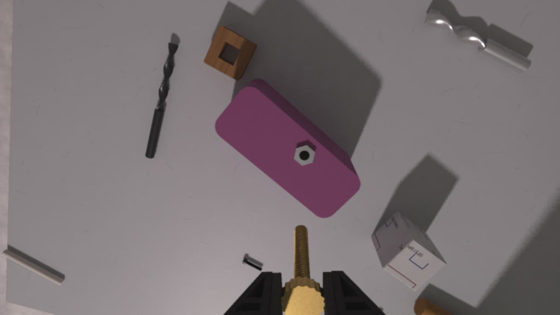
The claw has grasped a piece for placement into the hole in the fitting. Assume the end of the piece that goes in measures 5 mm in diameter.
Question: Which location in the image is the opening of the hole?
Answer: (304, 155)
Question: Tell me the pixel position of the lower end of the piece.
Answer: (300, 230)
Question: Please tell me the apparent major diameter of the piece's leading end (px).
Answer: 13 px
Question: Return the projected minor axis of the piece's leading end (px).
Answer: 11 px
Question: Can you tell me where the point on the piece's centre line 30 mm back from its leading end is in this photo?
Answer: (302, 284)
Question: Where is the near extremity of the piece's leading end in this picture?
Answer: (300, 224)
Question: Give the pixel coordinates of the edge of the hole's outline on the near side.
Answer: (304, 150)
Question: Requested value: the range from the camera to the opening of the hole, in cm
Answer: 21.2 cm
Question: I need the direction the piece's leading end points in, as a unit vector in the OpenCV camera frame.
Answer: [0.05, -0.33, 0.94]
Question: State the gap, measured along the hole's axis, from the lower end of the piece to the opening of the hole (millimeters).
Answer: 88.5 mm
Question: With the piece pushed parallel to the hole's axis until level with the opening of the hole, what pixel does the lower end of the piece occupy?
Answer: (299, 155)
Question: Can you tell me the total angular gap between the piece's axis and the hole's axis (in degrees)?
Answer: 0°
